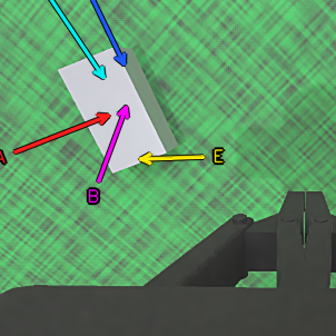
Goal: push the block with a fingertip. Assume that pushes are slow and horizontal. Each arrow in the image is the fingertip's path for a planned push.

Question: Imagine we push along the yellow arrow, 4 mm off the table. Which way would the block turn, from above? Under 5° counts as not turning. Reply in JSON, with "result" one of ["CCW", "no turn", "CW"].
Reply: {"result": "CW"}
